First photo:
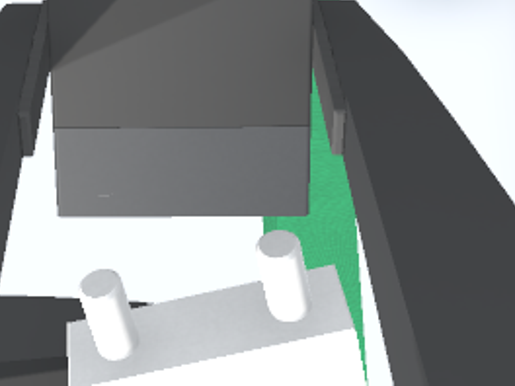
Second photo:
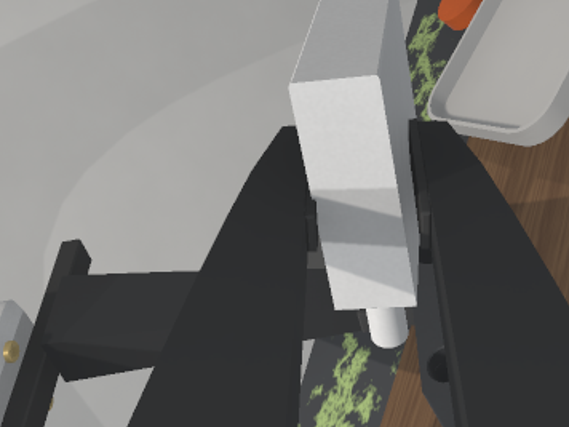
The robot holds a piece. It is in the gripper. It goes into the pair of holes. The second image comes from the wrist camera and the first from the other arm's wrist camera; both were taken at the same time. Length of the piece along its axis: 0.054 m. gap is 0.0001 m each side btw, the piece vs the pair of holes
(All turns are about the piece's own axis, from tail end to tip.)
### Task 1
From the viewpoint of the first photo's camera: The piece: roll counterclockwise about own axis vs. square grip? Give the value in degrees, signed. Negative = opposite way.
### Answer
6
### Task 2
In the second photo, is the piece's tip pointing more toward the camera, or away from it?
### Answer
away
